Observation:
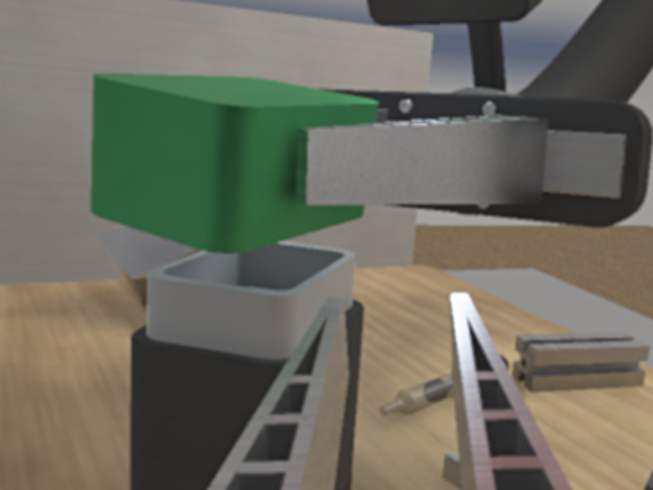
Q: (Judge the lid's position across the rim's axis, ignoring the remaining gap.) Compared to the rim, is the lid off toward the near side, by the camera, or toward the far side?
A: Toward the near side, 15 mm.

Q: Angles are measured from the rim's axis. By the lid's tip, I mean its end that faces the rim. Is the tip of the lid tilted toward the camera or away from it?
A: away

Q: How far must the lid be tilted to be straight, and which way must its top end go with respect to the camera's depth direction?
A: 4.7 degrees, top end away from the camera

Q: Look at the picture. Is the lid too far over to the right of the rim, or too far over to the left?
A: left

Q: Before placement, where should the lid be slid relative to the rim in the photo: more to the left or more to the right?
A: It should be slid more to the right.

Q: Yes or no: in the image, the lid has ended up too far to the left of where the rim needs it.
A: Yes

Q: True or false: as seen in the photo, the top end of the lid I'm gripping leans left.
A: False

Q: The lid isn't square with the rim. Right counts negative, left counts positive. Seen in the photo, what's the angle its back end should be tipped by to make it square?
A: 2.4°

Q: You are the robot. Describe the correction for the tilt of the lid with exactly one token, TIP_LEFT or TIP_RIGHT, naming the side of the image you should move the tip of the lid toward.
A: TIP_RIGHT
